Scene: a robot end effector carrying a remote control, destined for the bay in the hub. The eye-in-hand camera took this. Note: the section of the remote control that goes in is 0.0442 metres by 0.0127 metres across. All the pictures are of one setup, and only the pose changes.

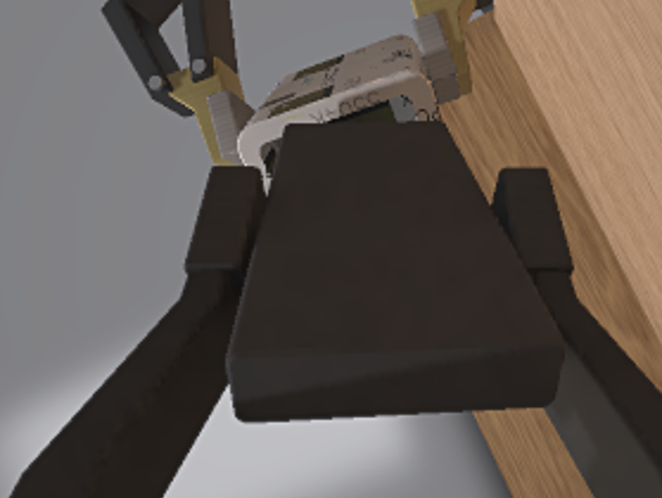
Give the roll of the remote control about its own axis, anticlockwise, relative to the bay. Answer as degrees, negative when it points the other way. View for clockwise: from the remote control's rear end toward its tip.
-20
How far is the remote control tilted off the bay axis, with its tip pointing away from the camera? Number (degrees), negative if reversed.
-1
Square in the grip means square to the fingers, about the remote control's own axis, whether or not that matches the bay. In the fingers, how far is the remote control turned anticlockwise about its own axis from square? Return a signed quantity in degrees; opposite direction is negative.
0
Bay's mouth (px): [340, 143]
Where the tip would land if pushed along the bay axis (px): [366, 137]

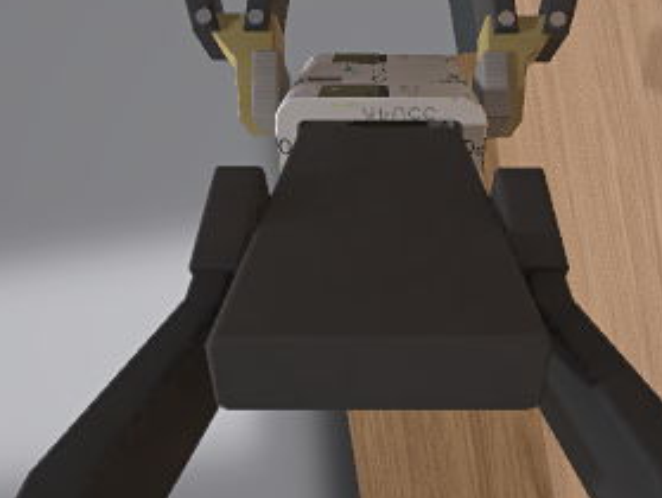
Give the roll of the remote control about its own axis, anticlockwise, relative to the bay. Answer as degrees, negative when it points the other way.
0
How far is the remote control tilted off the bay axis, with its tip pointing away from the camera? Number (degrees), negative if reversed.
0
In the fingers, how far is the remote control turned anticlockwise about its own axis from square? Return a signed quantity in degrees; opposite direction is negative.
0
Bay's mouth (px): [380, 145]
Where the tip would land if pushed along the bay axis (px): [380, 145]

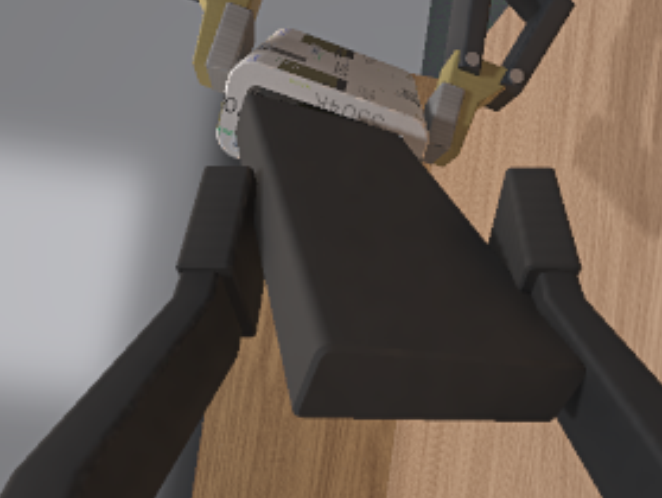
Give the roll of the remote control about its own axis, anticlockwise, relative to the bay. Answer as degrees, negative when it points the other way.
-1
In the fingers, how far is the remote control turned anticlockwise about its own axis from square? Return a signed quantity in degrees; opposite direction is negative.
-21
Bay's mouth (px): [322, 135]
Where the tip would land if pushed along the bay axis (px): [323, 126]

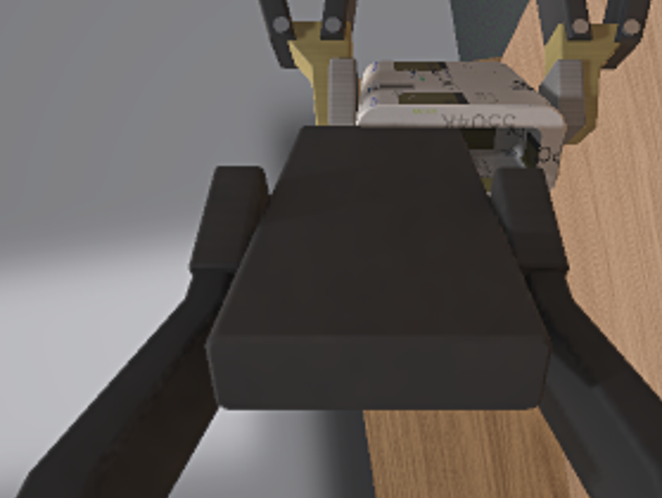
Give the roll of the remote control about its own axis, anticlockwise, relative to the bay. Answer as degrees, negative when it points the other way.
0
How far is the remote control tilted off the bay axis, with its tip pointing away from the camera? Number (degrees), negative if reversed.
-1
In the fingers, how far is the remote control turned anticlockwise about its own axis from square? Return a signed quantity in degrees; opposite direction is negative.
0
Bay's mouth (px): [457, 152]
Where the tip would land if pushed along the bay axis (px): [380, 145]

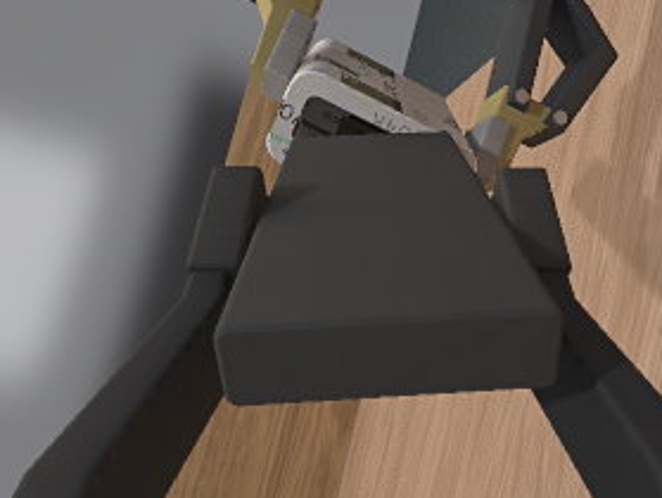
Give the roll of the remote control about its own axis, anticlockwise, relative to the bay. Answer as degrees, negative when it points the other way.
29
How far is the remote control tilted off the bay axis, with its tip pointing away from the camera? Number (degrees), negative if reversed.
2
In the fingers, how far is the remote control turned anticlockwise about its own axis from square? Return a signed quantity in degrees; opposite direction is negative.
2
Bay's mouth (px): [373, 152]
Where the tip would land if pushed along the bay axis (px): [371, 151]

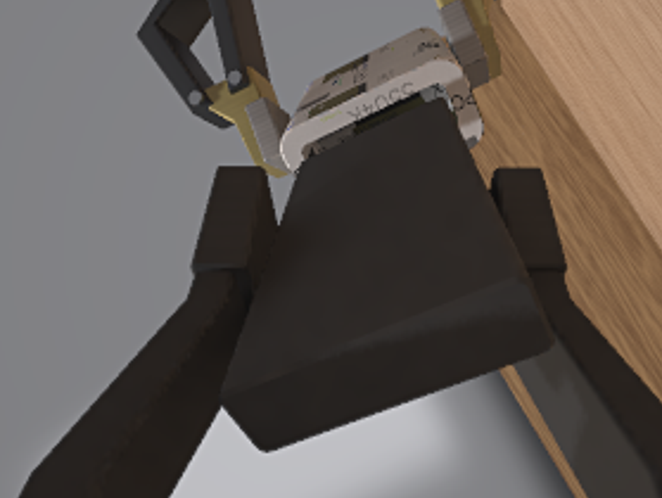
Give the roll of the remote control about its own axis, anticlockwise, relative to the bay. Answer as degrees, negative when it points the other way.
0
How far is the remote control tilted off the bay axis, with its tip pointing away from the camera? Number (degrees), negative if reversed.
0
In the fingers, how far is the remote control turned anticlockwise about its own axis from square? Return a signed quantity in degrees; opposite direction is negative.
26
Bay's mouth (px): [379, 137]
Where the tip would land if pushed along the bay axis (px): [378, 137]

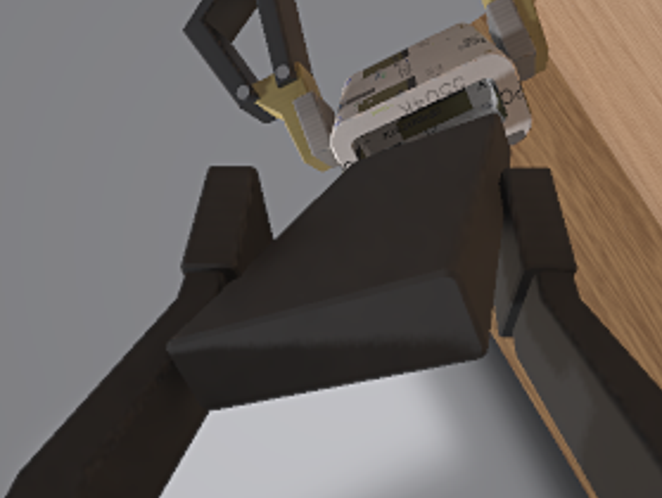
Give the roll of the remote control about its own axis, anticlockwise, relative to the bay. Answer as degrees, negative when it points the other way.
-2
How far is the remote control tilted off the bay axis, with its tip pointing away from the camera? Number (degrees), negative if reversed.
7
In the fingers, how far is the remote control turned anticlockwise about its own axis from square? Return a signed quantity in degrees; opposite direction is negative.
23
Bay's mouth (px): [428, 131]
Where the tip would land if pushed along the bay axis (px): [424, 142]
